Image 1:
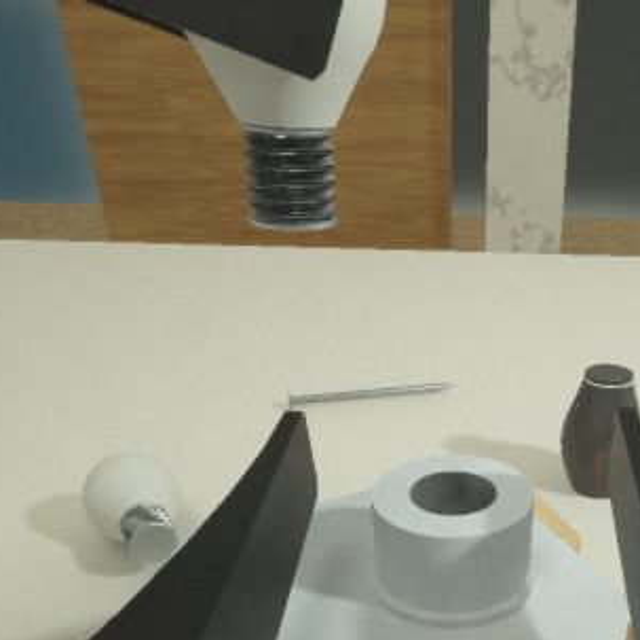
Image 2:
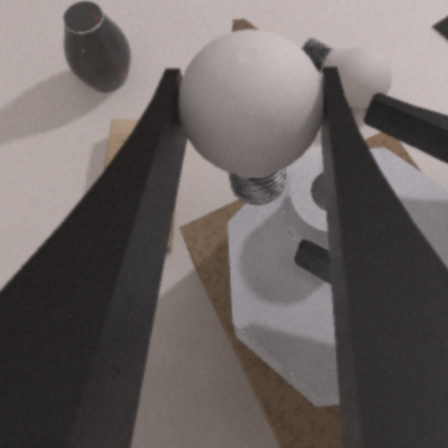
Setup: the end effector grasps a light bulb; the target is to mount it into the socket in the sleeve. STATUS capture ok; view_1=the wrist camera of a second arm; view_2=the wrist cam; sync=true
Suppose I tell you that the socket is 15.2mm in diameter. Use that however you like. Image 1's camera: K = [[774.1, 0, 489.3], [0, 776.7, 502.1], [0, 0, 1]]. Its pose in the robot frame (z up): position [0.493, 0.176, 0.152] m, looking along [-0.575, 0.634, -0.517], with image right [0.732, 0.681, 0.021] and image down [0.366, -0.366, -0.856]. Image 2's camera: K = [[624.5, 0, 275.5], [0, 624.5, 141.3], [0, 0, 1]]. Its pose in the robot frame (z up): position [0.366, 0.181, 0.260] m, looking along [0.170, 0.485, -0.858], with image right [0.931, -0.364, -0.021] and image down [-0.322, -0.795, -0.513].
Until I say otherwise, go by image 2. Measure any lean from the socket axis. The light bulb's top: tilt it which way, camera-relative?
Toward the camera.
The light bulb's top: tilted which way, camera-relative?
Away from the camera.
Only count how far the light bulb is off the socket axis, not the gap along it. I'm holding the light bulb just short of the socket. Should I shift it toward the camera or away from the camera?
I should shift it away from the camera.
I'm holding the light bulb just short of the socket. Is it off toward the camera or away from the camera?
It's off toward the camera.
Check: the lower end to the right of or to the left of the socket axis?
Left
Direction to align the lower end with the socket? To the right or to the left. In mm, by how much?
Right, 20.9 mm
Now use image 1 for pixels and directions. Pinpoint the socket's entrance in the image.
[453, 492]
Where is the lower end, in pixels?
[293, 222]
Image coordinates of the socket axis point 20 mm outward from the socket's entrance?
[452, 383]
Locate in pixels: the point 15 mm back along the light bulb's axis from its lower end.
[286, 115]
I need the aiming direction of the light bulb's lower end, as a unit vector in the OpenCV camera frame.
[-0.06, 0.86, 0.50]
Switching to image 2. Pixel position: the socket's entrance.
[334, 191]
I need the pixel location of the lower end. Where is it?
[258, 181]
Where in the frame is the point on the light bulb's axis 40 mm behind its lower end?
[249, 75]
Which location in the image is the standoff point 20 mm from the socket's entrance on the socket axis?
[339, 159]
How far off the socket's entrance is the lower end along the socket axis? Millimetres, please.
41.4 mm
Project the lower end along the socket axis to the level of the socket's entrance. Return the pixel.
[264, 245]
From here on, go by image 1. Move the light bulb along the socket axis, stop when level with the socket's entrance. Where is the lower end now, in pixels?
[318, 456]
